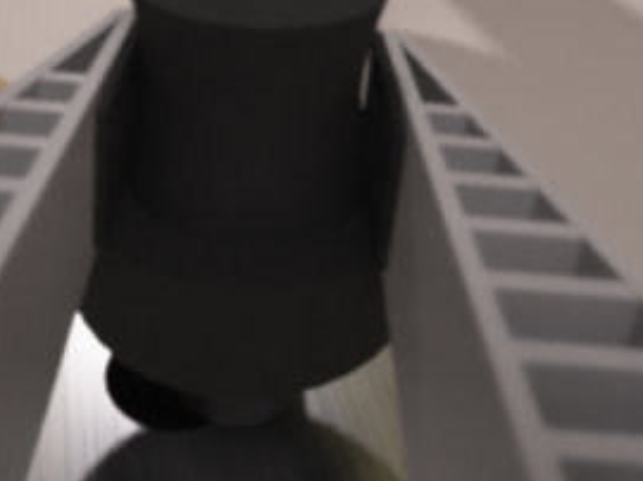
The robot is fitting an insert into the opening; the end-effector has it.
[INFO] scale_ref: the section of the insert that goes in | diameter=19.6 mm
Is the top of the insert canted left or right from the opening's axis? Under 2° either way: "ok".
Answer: ok
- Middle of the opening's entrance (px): (175, 370)
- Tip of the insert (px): (236, 371)
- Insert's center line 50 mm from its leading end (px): (253, 75)
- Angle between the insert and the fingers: 90°
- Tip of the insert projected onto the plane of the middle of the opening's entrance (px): (236, 373)
